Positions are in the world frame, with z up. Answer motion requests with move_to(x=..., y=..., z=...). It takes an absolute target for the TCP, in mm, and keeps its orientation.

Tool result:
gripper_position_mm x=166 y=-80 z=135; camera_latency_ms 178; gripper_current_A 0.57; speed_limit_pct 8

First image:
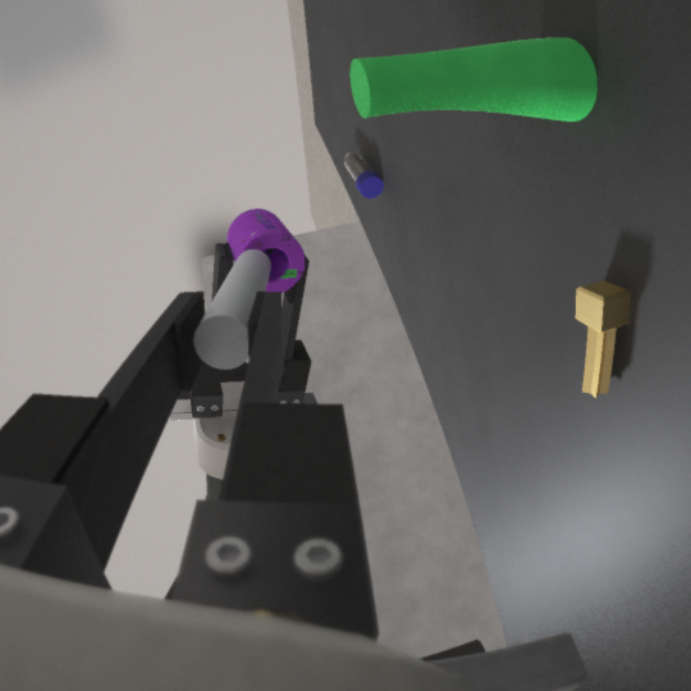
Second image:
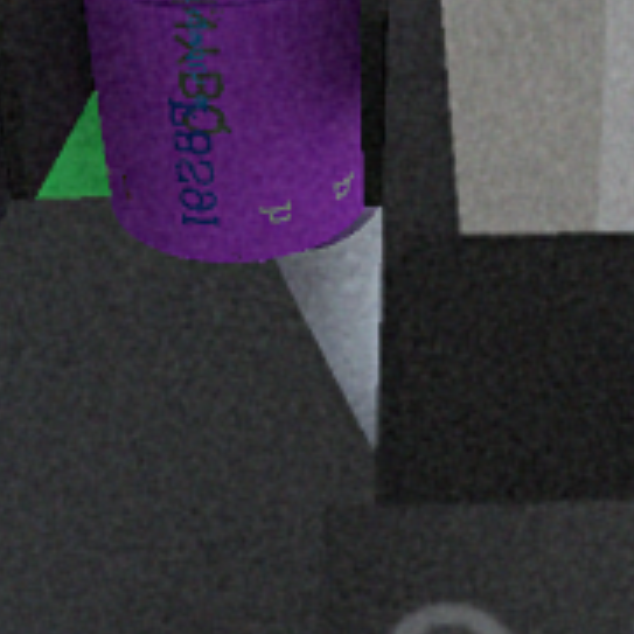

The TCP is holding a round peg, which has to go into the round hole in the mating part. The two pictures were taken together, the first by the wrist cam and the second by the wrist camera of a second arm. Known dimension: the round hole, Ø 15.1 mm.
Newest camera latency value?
178 ms
